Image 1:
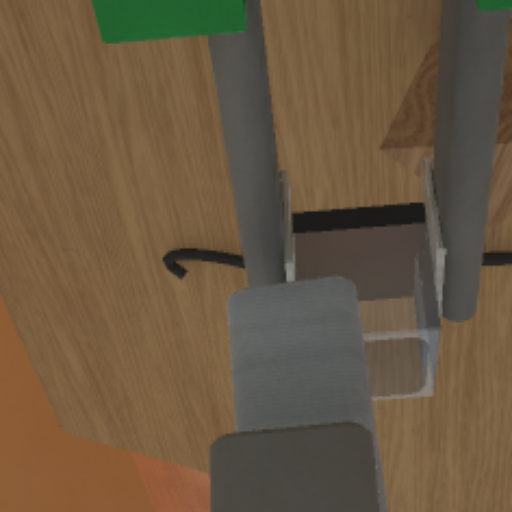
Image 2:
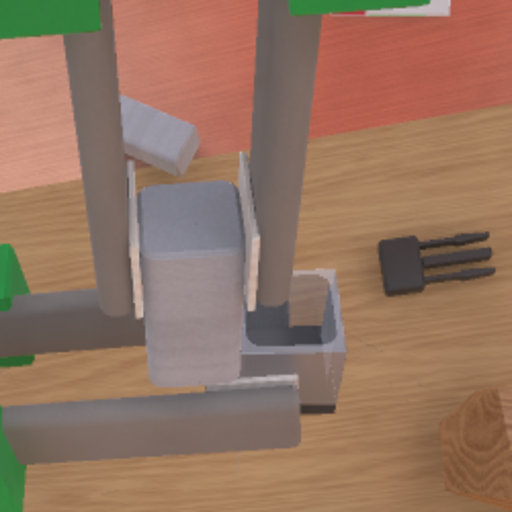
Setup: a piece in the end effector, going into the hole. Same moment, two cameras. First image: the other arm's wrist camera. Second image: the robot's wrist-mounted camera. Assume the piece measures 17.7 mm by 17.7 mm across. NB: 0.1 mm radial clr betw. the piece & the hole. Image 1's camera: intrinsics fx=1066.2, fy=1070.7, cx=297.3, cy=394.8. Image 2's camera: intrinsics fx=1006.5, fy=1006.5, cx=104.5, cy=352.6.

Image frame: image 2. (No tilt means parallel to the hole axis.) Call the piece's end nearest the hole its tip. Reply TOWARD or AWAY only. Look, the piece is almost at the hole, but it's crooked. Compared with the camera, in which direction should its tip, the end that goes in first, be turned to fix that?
AWAY
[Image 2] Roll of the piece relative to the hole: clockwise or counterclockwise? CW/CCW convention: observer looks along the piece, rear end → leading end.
Counterclockwise
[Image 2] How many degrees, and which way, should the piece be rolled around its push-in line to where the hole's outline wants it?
2° clockwise.
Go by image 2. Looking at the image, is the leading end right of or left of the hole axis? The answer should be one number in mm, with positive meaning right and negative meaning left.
-18.7
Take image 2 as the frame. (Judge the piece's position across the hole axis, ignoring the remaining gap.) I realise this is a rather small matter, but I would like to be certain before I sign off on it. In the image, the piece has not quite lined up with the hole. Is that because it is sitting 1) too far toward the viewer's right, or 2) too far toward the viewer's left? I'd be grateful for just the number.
2
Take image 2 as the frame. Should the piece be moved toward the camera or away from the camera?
away from the camera
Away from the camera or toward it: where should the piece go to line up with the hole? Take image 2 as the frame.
Away from it
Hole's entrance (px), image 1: (370, 370)
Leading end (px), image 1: (295, 314)
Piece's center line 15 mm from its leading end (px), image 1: (305, 408)
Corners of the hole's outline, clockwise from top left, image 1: (311, 345), (430, 336), (425, 393), (316, 401)
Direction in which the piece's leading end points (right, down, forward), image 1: [-0.09, -0.87, 0.48]
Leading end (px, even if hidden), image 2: (192, 351)
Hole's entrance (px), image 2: (288, 309)
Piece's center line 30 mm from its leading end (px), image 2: (190, 247)
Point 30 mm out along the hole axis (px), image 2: (300, 207)
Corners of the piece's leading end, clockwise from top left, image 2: (150, 322), (229, 317), (236, 382), (153, 387)
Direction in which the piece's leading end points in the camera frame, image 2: [0.08, 0.60, 0.79]
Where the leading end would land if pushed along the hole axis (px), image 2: (192, 355)
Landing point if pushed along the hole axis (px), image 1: (294, 306)
